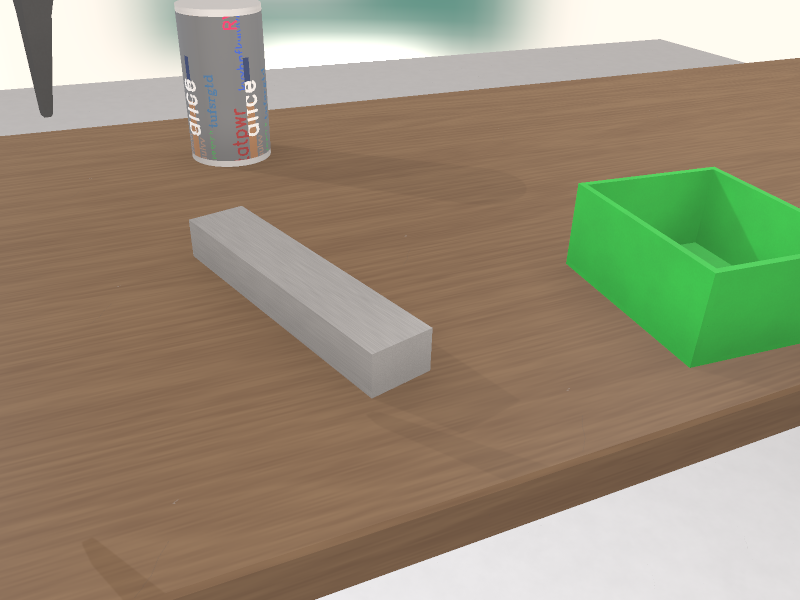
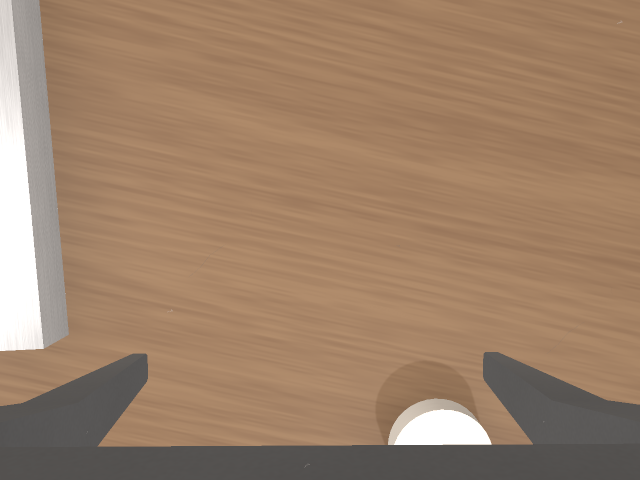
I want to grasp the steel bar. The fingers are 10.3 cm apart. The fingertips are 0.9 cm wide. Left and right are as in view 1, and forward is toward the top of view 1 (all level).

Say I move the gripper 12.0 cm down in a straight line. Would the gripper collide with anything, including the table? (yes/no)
yes
